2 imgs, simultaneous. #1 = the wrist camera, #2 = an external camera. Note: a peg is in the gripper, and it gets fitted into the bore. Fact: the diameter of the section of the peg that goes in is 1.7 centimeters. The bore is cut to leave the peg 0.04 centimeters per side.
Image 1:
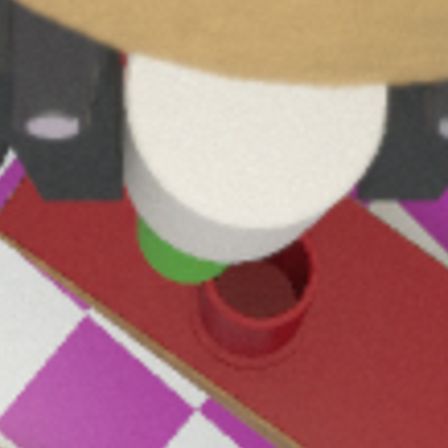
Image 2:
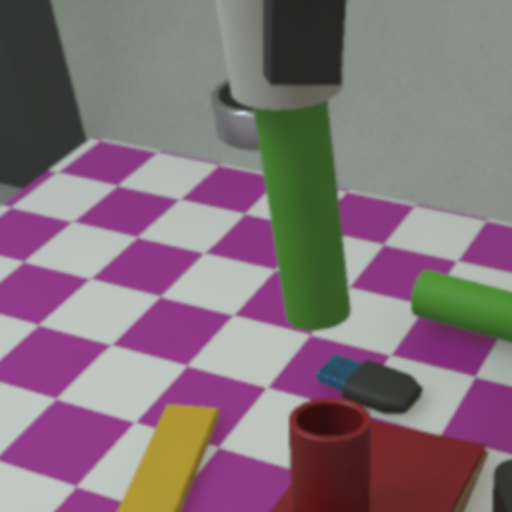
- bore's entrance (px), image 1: (261, 267)
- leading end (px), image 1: (189, 229)
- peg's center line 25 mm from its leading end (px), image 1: (203, 202)
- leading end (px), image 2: (318, 313)
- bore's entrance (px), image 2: (330, 417)
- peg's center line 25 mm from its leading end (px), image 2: (306, 226)
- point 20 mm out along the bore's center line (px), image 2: (329, 350)
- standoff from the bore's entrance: 24.2 mm
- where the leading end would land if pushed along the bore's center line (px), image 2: (319, 393)
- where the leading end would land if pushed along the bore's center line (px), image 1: (188, 267)
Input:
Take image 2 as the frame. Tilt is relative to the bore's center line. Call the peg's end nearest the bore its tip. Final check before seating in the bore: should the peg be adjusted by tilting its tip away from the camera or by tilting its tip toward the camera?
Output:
It should be adjusted by tilting its tip 5° toward the camera.
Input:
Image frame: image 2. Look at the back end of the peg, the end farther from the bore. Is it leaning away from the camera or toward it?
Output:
Toward it
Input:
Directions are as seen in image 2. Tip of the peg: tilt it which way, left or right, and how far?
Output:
6° to the left
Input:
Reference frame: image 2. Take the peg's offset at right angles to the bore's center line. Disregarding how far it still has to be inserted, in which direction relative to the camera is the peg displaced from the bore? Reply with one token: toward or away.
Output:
away
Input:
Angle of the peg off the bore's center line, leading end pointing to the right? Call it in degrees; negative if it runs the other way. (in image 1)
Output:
-4
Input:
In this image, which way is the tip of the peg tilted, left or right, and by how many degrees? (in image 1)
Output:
Left, 4 degrees
